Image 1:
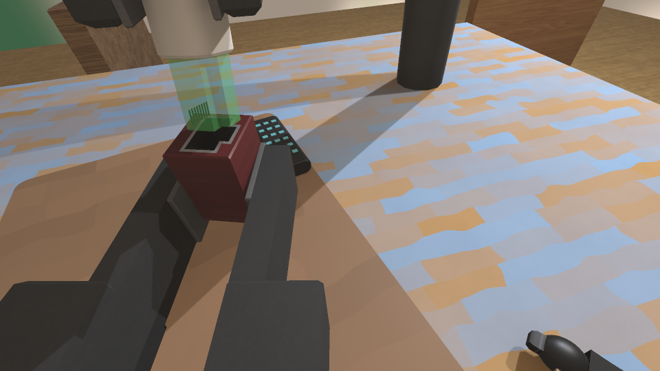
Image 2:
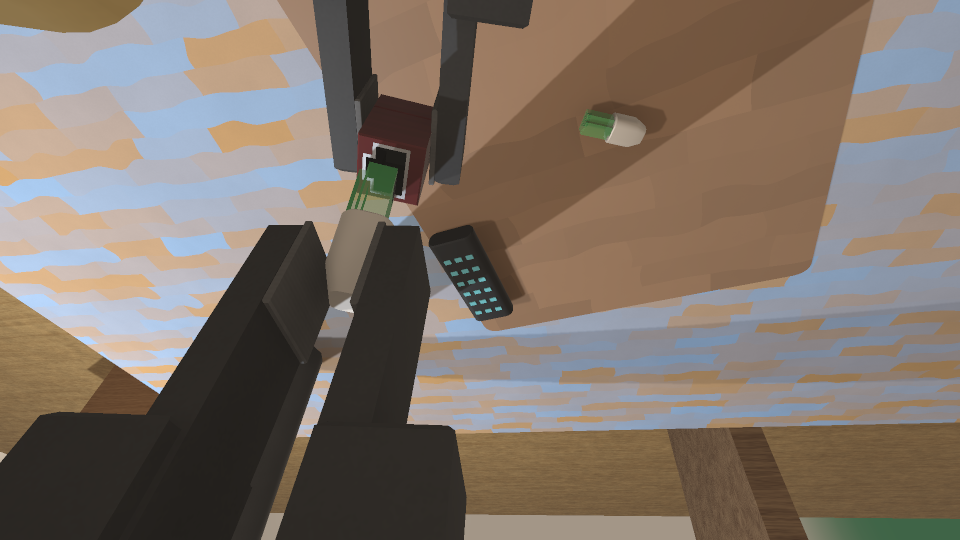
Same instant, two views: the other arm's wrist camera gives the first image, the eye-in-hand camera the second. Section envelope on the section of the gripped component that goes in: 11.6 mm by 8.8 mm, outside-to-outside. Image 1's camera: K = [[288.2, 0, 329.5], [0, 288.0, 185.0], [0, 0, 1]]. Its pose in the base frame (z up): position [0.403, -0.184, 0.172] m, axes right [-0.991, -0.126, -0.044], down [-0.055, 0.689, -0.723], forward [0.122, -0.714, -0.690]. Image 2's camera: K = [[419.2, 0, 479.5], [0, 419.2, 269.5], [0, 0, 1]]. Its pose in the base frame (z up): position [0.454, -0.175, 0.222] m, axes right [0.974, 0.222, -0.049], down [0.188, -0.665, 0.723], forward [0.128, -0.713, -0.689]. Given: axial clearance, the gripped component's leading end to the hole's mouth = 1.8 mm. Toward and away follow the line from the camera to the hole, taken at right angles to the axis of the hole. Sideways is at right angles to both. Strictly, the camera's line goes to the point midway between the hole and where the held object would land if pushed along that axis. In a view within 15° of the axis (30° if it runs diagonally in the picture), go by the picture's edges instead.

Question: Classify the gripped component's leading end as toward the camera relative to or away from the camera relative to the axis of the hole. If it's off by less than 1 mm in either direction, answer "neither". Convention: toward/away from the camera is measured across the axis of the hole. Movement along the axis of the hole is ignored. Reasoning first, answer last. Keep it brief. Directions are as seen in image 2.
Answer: Image 2: tip at [382, 180], hole at [389, 172]
Image 1: tip at [214, 122], hole at [209, 133]
Let g be the gap along the axis, d the offset away from image 2's camera, and s the offset to the right in image 2
s ≈ -0.8 mm
In image 2 it looks 2.6 mm out along the axis: 0.53 g + 0.85 d + 0.01 s = 2.6
In image 1 it looks 1.9 mm out along the axis: 0.84 g + 0.35 d + 0.42 s = 1.9
Solving: g = 1.9 mm, d = 1.9 mm
So: Away
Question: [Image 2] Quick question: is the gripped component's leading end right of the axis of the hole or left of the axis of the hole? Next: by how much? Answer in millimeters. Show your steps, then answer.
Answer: Tip at [382, 180], hole at [389, 172]
Gap along the axis ≈ 1.8 mm
Pushed straight in, it lands at [384, 176]
Its miss has a component of 3.3 px left
Scale that way ≈ 4.22 px/mm
Offset = 3.3 / 4.22 = 0.8 mm
So: Left, 0.8 mm
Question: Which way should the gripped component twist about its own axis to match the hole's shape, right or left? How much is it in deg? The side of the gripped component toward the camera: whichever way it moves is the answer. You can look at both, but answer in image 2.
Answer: Left, 3°
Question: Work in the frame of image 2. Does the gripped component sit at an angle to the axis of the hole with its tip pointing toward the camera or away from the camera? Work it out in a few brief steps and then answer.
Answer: If it were straight, the gripped component would be seen about 34° from end-on
It's seen about 50° from end-on
Its rear end leans 50 - 34 = 16° away from the camera, so its tip points toward the camera
So: Toward
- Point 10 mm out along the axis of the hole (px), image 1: [193, 95]
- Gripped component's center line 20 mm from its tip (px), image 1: [192, 27]
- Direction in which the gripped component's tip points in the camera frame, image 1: [0.02, 0.86, 0.52]
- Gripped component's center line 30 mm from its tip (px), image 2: [351, 287]
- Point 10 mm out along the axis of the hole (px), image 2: [380, 194]
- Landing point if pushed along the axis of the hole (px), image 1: [217, 129]
